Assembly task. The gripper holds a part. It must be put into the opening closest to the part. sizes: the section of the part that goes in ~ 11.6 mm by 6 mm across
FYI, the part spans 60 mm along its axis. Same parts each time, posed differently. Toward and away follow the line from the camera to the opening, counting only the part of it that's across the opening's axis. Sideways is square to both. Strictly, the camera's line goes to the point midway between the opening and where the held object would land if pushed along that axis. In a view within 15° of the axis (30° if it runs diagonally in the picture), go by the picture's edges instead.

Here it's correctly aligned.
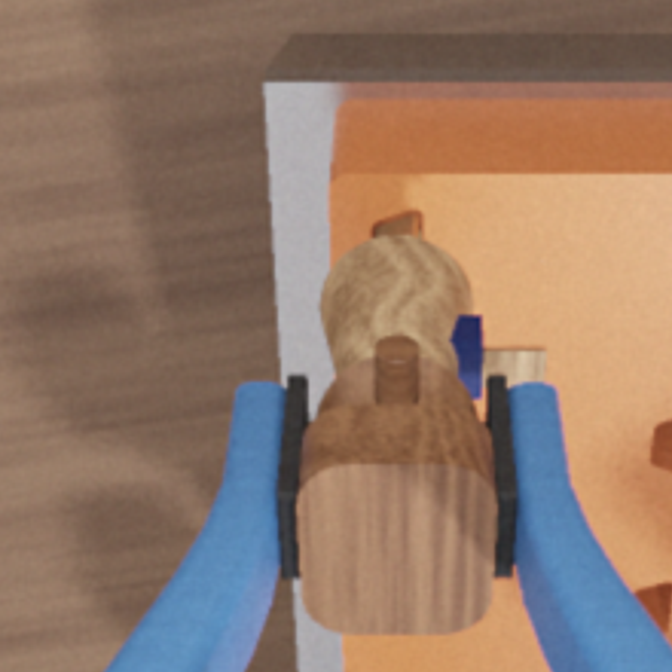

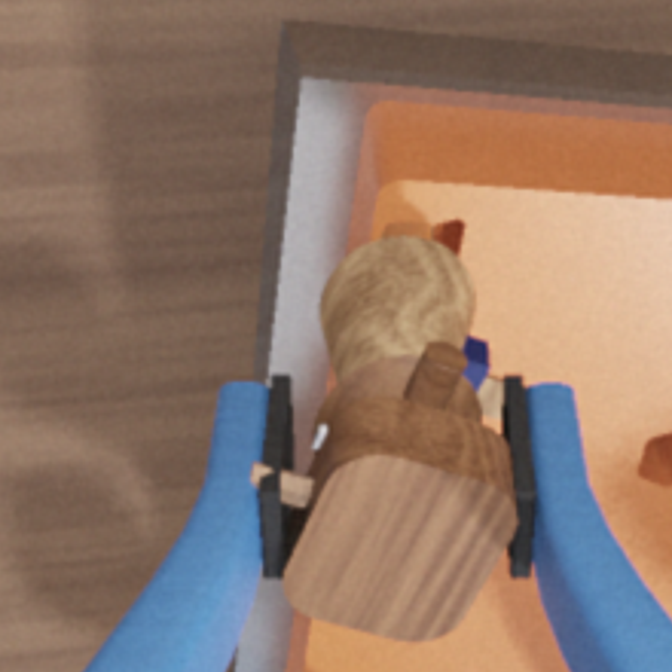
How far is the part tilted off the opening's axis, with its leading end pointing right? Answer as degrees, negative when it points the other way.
5
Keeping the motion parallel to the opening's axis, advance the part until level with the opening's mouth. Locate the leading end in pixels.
(397, 246)

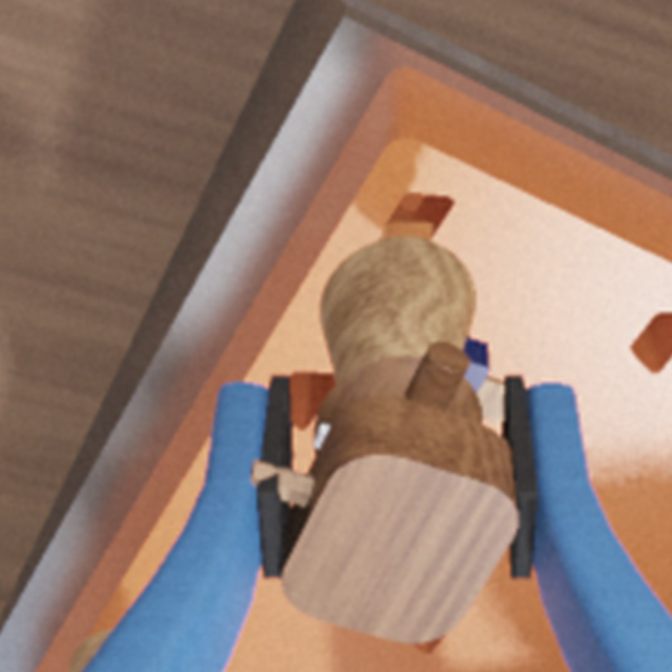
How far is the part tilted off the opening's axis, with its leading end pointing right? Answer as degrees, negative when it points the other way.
0
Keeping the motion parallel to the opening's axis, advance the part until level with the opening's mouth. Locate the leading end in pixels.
(397, 224)

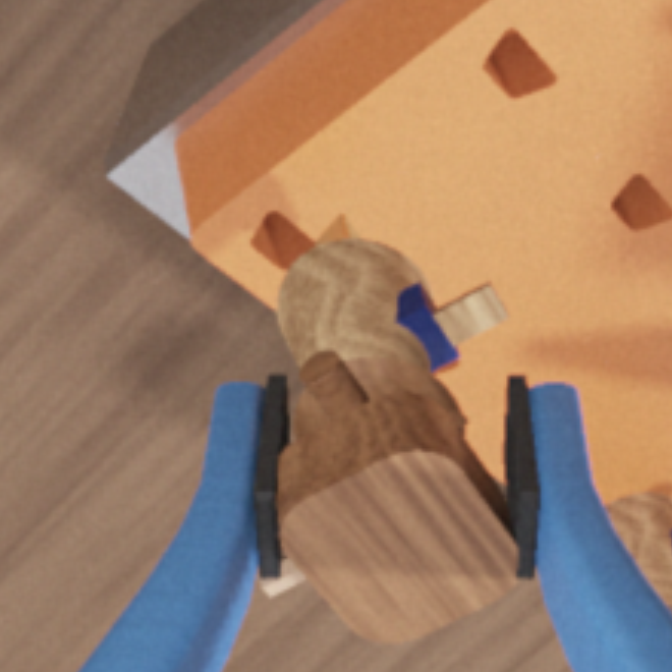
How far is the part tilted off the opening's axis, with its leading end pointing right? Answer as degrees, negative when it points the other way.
3
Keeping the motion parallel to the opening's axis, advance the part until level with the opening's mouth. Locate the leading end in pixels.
(329, 200)

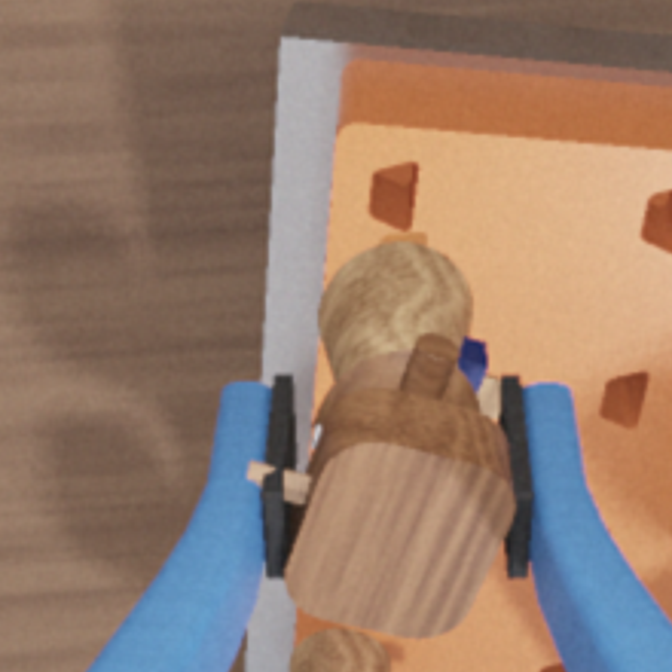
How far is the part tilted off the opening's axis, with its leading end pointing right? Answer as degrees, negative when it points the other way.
0
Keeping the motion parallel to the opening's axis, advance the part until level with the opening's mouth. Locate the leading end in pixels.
(395, 181)

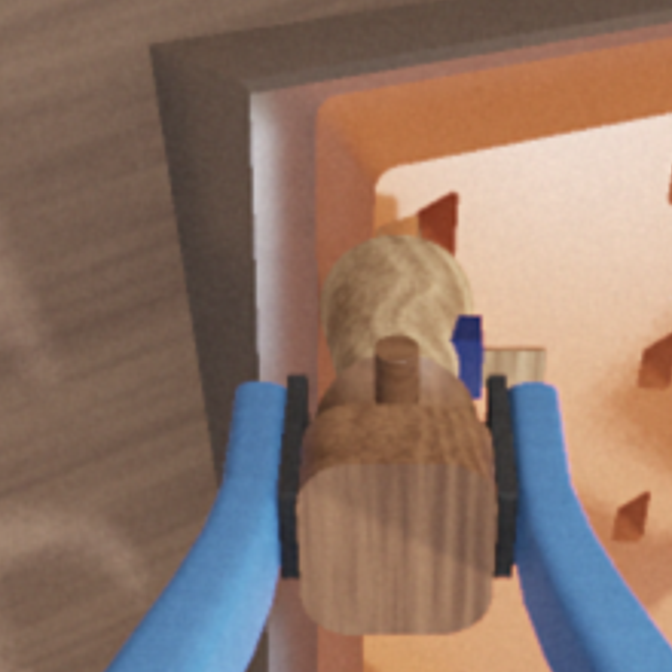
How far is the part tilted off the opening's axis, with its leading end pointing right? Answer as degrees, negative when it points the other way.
19
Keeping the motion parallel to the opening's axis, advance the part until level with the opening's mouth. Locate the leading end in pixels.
(391, 241)

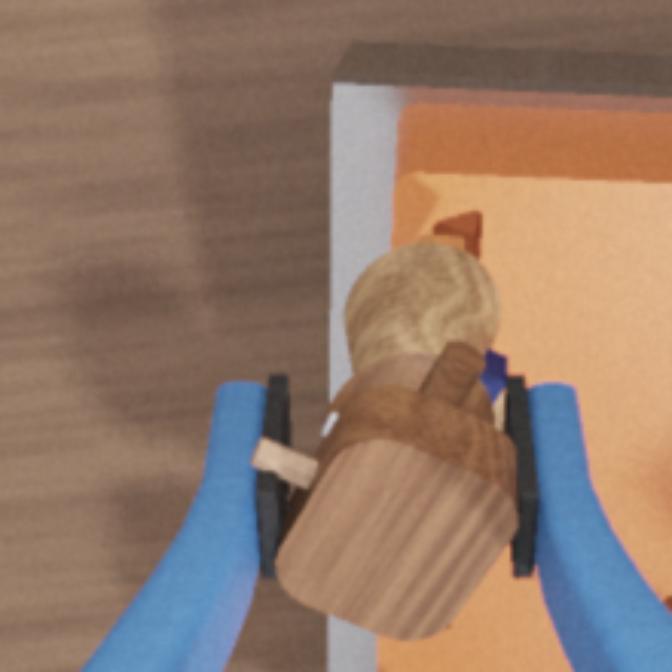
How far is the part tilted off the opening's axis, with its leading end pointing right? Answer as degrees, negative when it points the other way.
3
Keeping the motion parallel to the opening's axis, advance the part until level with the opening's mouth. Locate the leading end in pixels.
(429, 238)

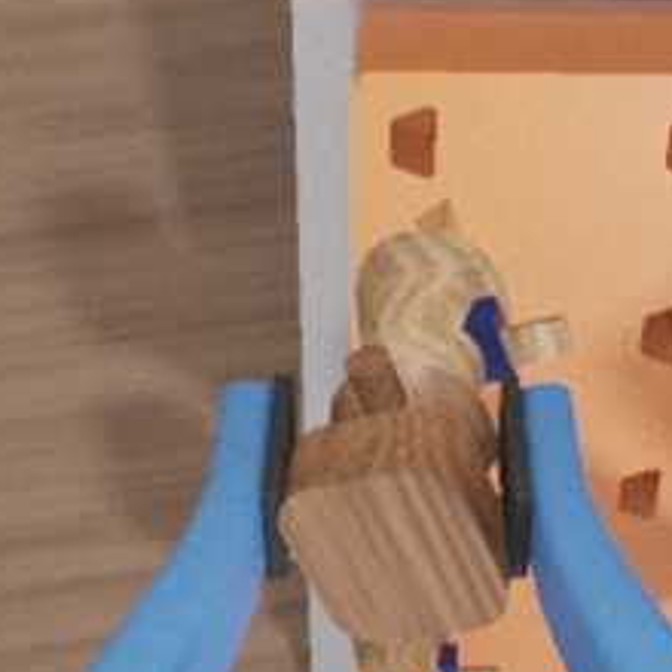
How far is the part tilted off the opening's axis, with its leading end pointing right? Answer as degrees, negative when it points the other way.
6
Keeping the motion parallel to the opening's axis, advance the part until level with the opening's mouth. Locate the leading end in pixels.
(438, 142)
